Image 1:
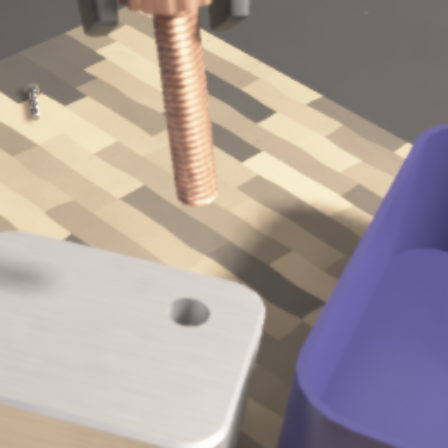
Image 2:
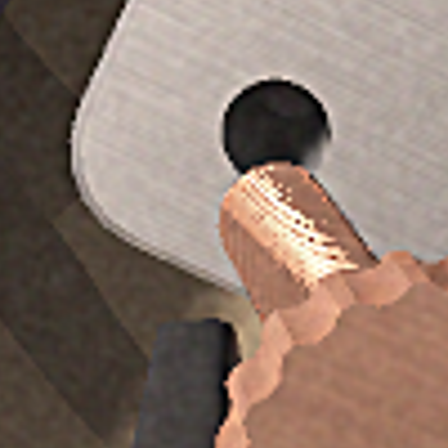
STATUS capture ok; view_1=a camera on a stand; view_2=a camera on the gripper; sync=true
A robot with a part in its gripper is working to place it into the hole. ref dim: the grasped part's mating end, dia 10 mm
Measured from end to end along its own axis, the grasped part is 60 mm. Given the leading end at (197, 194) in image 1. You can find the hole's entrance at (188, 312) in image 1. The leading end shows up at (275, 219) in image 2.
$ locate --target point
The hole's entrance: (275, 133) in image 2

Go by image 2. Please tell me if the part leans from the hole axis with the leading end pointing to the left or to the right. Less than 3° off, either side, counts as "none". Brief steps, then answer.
Leading end at (275, 219)
50 mm back along its center line: (401, 424)
If it were straight, that would be at (229, 419)
The difference has a component of 171.5 px to the right
At about 16.46 px/mm, that's 171.5 / 16.46 = 10.4 mm
Its back end leans asin(10.4 / 50) = 12° that way, so its leading end points to the left
Answer: Left
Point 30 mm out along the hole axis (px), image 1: (201, 219)
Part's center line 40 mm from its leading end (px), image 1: (178, 42)
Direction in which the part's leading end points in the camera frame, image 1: [0.13, 0.67, 0.74]
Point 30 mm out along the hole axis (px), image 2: (256, 202)
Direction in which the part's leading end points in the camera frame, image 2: [-0.22, -0.31, 0.92]
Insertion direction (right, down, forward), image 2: [-0.01, -0.31, 0.95]
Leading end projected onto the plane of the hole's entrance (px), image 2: (296, 129)
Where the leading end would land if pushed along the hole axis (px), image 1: (181, 313)

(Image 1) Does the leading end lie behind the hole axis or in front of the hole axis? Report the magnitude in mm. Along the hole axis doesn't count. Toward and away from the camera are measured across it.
In front, 1.0 mm
